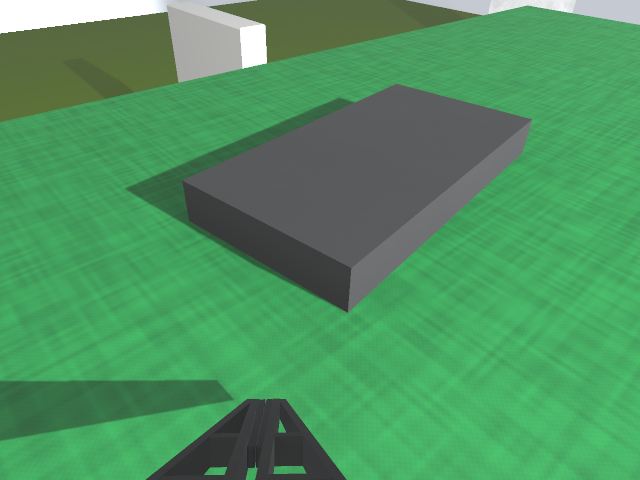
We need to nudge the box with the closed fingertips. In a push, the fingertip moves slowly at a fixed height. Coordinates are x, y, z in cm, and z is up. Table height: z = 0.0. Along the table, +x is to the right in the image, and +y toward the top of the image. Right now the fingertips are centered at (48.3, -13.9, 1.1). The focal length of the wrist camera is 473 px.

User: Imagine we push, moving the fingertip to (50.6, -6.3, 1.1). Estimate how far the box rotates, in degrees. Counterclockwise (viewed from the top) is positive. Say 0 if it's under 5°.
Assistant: 0

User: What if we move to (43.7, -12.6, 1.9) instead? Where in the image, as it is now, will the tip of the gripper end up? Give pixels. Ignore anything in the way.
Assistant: (108, 348)

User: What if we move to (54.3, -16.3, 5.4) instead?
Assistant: (574, 383)

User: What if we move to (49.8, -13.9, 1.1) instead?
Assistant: (320, 407)
